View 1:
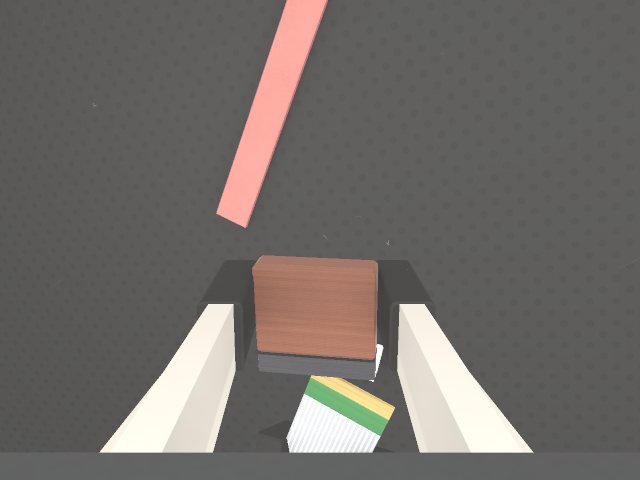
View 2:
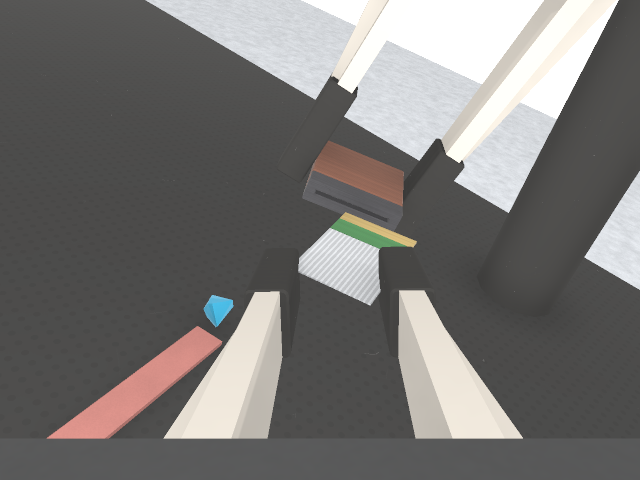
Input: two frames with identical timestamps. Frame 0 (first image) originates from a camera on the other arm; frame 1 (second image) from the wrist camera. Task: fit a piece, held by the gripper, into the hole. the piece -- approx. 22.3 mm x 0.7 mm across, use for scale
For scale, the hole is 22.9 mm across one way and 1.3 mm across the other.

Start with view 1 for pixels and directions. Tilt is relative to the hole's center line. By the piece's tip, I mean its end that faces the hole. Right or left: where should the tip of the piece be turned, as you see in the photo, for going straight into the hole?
left

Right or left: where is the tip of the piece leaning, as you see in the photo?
right

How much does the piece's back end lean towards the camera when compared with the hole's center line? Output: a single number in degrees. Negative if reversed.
-8

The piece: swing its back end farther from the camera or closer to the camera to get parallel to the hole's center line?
Closer

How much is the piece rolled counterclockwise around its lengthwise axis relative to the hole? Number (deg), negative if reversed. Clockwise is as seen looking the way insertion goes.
12

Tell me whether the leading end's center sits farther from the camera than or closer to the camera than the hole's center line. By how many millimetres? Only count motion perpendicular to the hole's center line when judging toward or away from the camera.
Closer, 1.3 mm

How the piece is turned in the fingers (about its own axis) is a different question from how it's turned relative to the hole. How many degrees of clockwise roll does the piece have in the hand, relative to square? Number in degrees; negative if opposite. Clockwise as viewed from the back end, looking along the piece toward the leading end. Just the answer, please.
11

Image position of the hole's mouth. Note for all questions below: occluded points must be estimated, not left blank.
(317, 367)

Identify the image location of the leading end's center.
(354, 386)

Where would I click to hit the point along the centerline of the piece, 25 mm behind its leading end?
(324, 451)

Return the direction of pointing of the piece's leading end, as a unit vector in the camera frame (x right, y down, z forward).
[0.29, -0.84, -0.47]

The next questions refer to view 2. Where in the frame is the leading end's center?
(380, 227)

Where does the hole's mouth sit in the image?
(352, 206)

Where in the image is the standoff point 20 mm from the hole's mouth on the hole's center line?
(345, 245)

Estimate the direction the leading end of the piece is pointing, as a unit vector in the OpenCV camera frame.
[0.47, -0.46, 0.75]

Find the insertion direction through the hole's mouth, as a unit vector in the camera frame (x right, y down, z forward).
[0.14, -0.55, 0.82]

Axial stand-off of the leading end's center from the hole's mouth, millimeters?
4.8 mm

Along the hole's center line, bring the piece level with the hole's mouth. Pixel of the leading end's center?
(381, 218)

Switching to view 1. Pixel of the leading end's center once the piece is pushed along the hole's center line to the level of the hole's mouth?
(354, 370)

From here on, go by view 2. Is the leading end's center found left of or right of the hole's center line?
Right

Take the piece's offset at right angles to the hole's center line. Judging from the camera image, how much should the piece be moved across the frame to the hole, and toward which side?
8.8 mm toward the left
